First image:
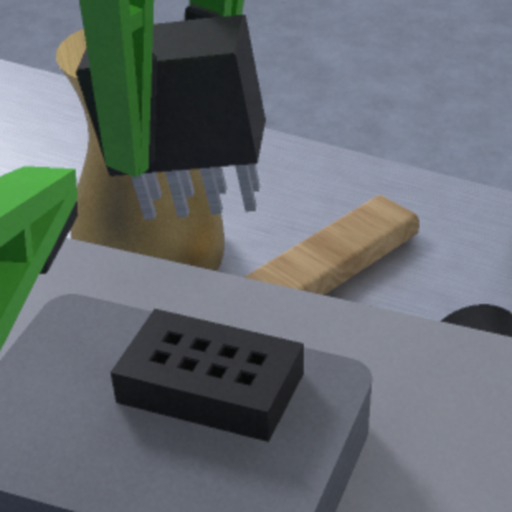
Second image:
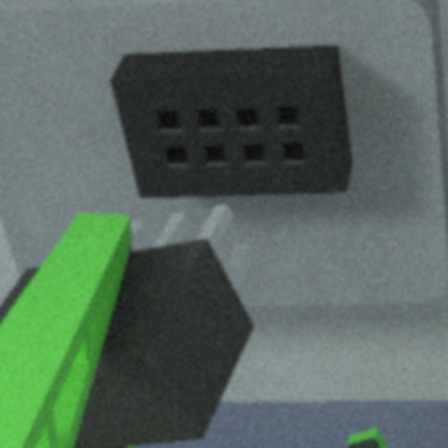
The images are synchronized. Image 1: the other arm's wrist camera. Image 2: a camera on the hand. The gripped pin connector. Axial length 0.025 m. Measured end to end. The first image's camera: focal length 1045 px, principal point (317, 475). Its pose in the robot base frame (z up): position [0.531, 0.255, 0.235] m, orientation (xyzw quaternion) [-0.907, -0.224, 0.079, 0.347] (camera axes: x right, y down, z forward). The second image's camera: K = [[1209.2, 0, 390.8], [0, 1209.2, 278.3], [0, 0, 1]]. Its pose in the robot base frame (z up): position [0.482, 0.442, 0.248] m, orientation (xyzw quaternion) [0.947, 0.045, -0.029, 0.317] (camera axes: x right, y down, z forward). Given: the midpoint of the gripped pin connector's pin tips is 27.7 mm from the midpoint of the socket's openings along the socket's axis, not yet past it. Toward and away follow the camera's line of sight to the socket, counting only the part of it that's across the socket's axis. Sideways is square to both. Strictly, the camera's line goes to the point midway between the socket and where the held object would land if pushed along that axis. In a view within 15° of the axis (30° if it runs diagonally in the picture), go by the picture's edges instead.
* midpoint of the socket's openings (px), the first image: (208, 357)
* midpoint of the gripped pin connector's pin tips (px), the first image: (202, 202)
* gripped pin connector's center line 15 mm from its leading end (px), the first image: (179, 110)
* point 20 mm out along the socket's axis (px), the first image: (199, 259)
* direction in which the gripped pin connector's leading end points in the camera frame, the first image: [0.14, 0.66, 0.74]
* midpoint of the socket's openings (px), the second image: (231, 137)
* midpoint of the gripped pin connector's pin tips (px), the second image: (172, 241)
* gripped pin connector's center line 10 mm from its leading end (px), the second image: (136, 302)
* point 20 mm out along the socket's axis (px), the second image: (197, 227)
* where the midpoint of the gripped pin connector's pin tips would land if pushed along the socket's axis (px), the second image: (223, 113)
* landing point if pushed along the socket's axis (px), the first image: (214, 343)

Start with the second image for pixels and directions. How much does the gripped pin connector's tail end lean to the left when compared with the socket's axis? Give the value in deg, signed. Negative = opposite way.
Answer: 6

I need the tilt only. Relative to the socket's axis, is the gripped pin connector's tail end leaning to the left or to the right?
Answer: left

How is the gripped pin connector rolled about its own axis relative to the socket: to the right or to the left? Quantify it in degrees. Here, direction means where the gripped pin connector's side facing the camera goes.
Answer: 15° left

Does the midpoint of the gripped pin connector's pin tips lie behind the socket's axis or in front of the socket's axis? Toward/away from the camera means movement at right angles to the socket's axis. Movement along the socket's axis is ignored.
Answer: in front

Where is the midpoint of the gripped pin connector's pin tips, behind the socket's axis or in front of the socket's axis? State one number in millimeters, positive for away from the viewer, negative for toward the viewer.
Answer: -2.9

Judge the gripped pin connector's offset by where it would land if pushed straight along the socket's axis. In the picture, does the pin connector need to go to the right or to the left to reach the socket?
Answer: It needs to go to the right.

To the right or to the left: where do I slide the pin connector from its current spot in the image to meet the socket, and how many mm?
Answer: To the right, 2.0 mm

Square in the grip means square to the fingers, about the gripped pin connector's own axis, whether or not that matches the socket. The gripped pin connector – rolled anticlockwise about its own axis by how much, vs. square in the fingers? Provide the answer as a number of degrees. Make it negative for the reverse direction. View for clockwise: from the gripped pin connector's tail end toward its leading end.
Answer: 22

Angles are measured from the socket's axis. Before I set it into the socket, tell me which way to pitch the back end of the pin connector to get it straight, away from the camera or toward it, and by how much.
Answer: Toward the camera by 6°

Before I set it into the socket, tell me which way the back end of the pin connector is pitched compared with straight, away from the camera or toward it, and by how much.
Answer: Away from the camera by 6°

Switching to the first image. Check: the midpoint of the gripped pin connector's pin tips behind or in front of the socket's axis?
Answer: behind

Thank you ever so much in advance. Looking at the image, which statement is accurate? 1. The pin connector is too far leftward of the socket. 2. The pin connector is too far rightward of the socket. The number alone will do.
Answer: 2

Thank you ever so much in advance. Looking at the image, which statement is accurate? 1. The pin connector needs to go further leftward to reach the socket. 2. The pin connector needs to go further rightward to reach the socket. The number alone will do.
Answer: 1
